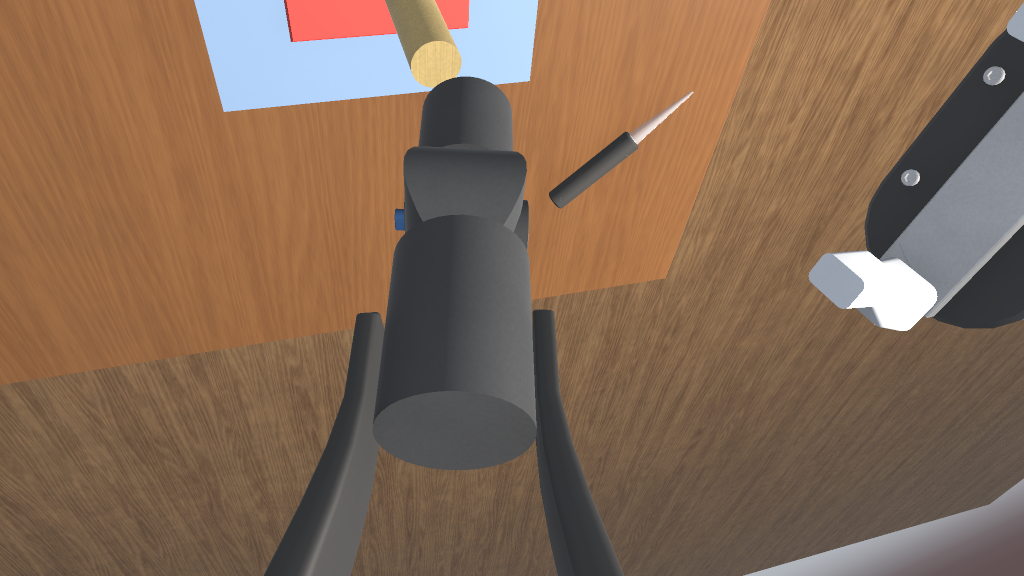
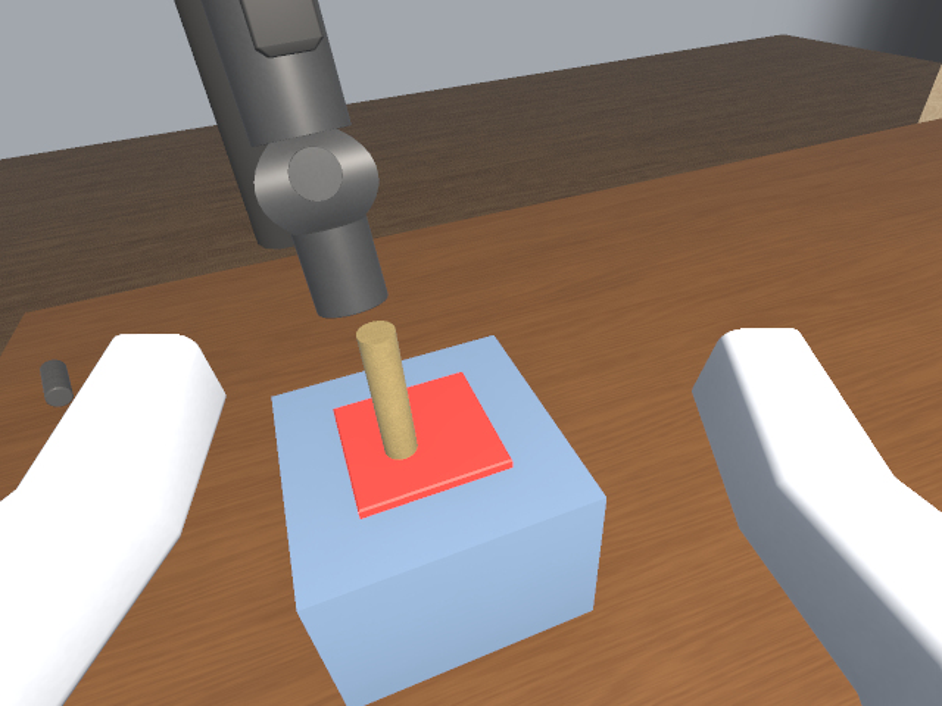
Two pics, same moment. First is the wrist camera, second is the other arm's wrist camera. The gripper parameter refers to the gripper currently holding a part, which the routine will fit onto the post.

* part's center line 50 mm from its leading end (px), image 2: (300, 129)
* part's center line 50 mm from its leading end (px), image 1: (461, 269)
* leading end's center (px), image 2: (353, 304)

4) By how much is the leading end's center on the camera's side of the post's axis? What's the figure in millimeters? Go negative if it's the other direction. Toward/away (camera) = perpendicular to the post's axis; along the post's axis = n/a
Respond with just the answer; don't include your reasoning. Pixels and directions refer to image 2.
4.7

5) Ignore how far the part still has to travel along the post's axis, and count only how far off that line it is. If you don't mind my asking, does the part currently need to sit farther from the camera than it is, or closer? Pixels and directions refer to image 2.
farther

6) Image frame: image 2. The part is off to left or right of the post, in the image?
Left

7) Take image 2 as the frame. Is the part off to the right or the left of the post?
It's off to the left.
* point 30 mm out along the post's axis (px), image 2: (357, 249)

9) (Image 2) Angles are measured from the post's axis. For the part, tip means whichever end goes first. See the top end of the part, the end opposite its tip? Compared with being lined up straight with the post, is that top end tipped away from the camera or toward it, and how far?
Away from the camera, 15 degrees.

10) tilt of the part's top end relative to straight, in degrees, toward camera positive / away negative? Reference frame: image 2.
-15°
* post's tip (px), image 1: (436, 64)

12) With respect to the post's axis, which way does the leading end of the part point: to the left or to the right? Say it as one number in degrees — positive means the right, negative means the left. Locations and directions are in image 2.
3
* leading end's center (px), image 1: (467, 114)
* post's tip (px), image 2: (375, 332)
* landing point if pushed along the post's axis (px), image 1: (452, 81)
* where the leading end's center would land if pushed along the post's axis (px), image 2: (362, 343)
